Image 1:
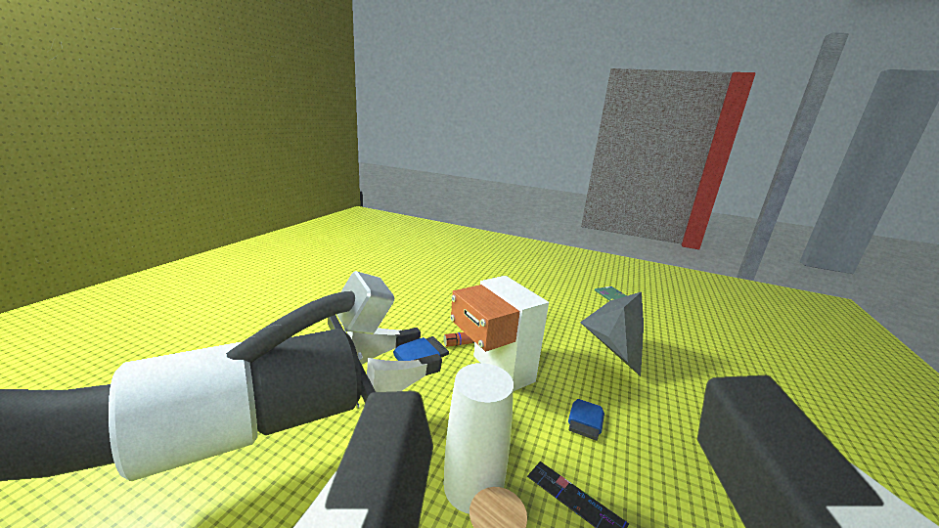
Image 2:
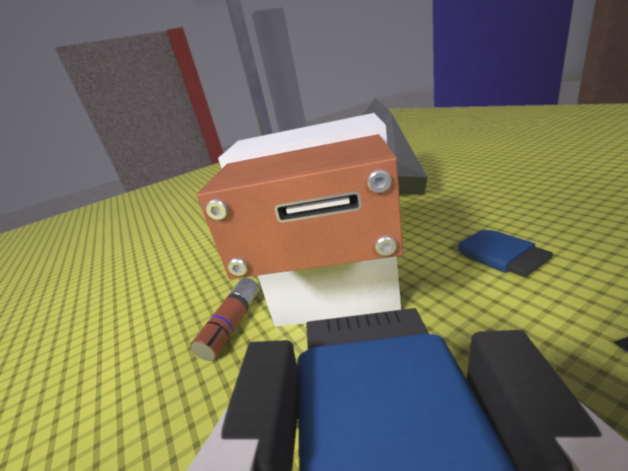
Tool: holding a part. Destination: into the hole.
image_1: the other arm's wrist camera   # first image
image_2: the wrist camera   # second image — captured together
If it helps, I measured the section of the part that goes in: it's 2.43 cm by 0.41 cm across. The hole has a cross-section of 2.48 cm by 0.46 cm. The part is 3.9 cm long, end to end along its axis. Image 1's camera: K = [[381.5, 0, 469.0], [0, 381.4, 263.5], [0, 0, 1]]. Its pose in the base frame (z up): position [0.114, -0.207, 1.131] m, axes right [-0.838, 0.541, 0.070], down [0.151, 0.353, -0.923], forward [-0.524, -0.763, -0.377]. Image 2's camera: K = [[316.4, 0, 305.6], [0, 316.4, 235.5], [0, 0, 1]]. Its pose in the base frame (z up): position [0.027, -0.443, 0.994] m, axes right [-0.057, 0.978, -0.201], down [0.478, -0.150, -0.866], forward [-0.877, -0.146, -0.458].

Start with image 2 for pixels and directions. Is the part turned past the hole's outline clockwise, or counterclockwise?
clockwise
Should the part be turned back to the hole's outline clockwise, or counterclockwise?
counterclockwise
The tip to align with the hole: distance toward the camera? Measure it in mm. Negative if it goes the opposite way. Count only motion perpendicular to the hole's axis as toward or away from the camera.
+12.4
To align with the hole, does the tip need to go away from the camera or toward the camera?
toward
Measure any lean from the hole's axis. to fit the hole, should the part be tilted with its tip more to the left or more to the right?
right
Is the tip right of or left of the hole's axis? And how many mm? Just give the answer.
right, 9.8 mm
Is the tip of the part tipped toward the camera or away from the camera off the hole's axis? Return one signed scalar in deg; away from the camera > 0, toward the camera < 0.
+1
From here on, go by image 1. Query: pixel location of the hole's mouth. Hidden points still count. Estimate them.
(471, 317)
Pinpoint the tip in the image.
(440, 345)
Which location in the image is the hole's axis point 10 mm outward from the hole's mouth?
(462, 320)
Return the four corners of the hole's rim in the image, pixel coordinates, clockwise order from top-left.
(464, 309), (479, 321), (479, 326), (464, 313)
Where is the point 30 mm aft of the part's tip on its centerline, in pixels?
(410, 356)
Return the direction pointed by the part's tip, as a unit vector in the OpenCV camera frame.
[0.78, -0.18, 0.59]
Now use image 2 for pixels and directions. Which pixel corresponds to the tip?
(361, 320)
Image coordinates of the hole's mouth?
(317, 207)
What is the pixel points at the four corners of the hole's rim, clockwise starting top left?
(276, 207), (357, 193), (359, 207), (280, 220)
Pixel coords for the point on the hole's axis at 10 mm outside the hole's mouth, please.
(316, 221)
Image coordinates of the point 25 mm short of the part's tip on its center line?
(392, 436)
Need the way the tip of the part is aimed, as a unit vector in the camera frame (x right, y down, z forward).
[-0.04, -0.46, 0.89]
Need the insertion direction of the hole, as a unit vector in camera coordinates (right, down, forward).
[0.06, -0.48, 0.88]
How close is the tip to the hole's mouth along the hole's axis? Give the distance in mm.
35.8 mm
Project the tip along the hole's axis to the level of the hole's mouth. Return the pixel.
(350, 241)
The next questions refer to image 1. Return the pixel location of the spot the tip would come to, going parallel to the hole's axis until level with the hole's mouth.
(475, 334)
